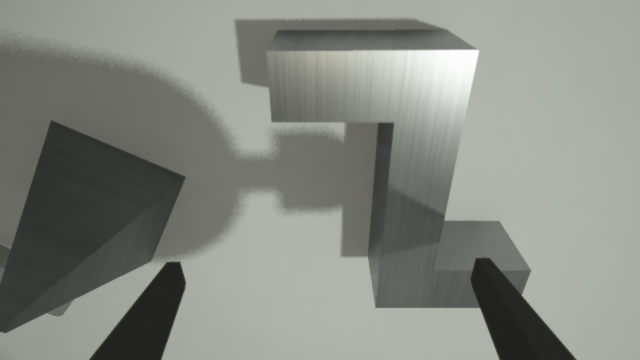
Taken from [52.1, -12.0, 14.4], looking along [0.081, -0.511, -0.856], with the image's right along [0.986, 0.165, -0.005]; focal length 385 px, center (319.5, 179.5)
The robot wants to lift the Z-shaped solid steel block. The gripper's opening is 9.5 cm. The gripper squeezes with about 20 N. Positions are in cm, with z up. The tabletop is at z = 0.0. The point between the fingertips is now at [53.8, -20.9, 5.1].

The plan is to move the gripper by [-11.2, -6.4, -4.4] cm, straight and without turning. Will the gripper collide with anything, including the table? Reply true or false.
true

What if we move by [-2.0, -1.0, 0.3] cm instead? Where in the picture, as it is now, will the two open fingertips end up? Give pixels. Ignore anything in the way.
[118, 292] and [406, 289]

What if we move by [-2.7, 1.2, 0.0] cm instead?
[94, 233] and [403, 228]

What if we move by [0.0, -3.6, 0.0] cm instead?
[184, 340] and [438, 337]

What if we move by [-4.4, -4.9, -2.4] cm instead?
[101, 301] and [317, 298]

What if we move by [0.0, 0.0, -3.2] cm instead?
[207, 215] and [446, 211]

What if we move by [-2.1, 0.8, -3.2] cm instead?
[152, 190] and [399, 186]

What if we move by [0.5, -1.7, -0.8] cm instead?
[204, 292] and [462, 289]

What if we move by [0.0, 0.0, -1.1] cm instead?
[192, 249] and [462, 245]
